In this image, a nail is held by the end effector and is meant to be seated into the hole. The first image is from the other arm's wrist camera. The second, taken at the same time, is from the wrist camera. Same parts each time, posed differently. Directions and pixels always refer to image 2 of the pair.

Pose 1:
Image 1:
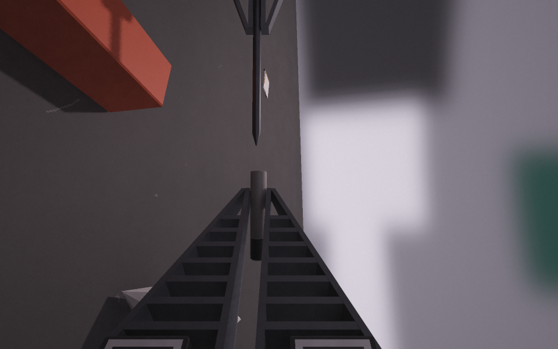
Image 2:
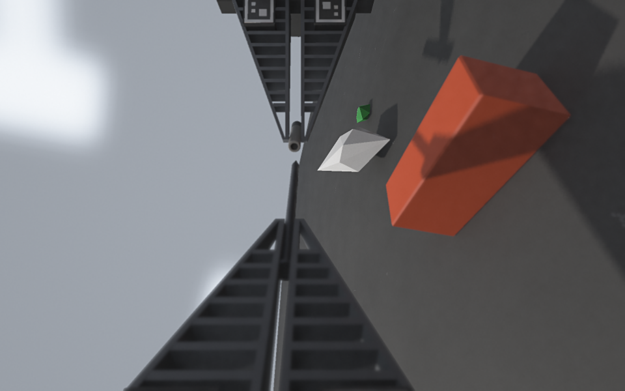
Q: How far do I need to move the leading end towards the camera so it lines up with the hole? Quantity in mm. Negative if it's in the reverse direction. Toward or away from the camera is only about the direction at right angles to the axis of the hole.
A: 2.9
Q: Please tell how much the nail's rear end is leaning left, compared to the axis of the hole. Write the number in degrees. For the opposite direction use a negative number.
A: 0
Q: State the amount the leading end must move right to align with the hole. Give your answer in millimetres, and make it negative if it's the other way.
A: -1.7
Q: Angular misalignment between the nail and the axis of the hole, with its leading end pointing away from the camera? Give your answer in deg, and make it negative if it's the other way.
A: -3

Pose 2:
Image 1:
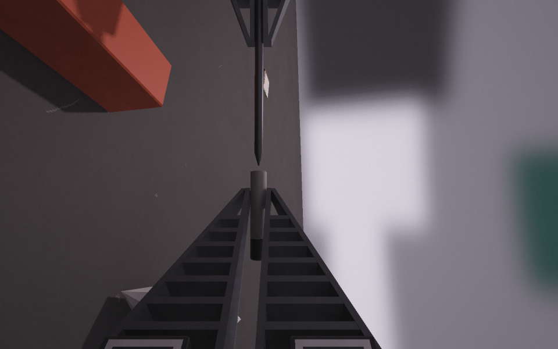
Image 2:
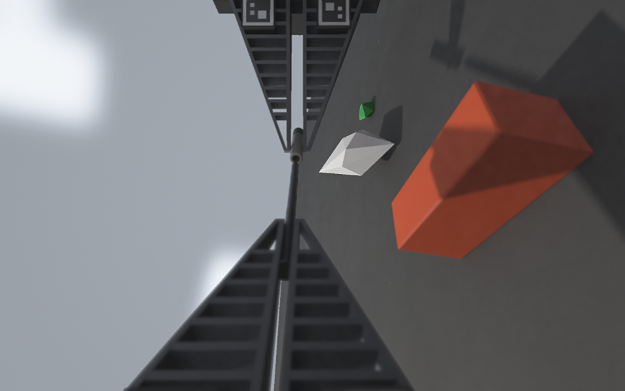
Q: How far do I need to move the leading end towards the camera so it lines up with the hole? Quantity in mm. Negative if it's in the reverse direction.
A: 0.0
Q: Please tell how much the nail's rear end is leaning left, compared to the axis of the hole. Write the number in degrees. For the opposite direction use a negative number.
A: 0
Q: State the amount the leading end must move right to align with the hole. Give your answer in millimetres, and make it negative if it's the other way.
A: 0.0
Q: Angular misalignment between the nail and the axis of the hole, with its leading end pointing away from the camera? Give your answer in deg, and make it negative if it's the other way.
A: 0

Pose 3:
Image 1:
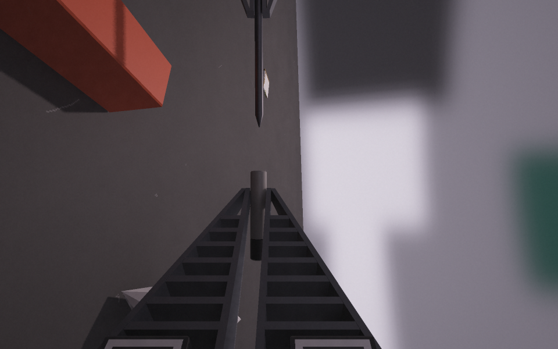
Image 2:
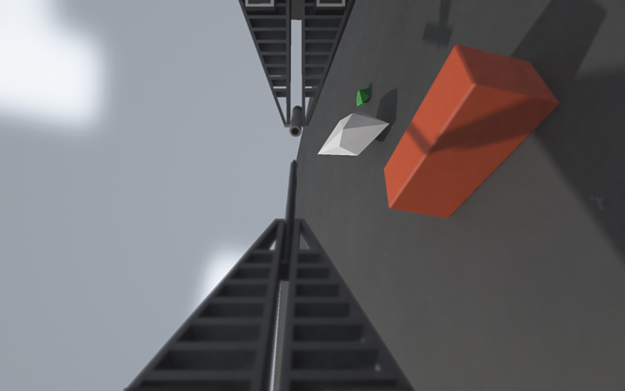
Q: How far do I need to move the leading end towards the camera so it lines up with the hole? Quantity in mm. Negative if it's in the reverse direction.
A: 6.8
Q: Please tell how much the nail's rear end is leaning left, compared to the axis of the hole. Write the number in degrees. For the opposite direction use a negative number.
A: -1
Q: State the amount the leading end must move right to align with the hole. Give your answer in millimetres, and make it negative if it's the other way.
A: -1.2
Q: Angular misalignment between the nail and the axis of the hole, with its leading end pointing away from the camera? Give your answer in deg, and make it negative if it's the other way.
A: -1

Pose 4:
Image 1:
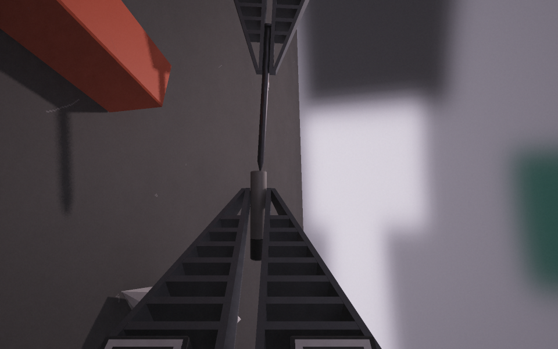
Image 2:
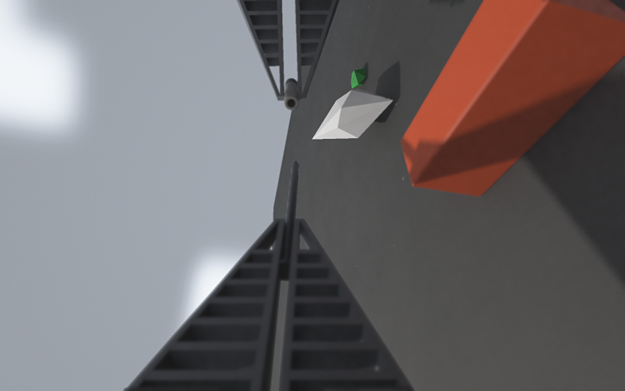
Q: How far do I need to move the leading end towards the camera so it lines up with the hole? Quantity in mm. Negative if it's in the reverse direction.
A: 27.3
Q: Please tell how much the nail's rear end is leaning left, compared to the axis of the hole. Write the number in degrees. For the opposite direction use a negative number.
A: 3
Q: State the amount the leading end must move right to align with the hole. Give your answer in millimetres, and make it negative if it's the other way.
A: -1.8
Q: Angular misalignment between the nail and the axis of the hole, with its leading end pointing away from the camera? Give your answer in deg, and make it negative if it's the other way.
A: 0

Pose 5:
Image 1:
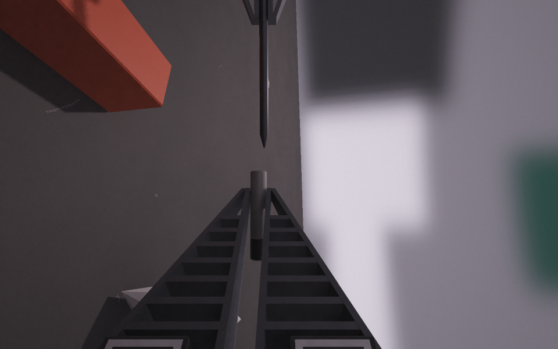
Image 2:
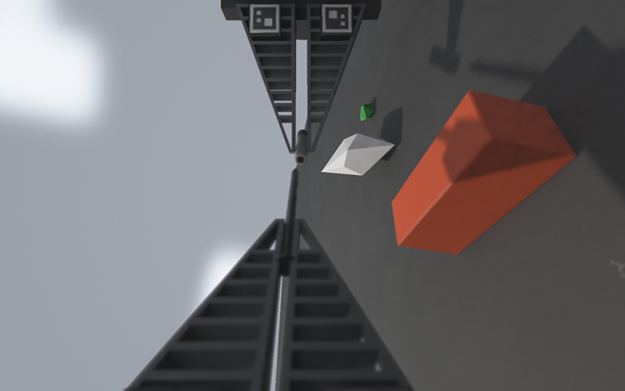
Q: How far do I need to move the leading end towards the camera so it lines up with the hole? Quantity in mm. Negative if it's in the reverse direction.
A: 0.2
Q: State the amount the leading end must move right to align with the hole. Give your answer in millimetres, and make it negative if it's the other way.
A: 2.2
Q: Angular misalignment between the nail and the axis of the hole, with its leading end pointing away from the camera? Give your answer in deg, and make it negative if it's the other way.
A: 5

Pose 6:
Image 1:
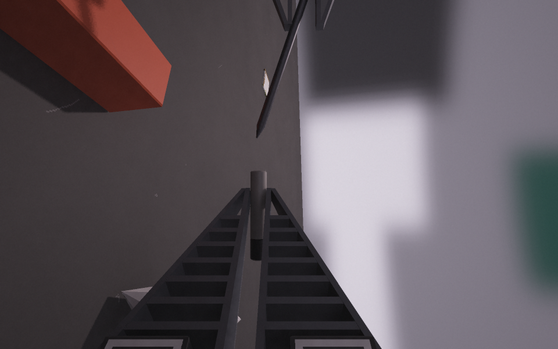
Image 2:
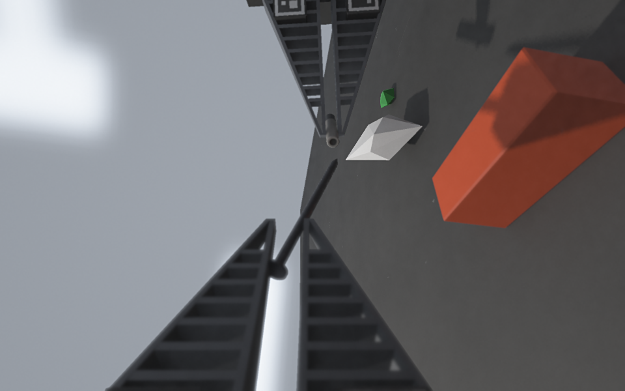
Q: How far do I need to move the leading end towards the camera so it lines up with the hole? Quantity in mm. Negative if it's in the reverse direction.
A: 2.8
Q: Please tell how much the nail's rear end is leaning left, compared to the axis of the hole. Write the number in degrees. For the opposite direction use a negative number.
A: 18
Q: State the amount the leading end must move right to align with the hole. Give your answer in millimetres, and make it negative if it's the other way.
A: -0.8
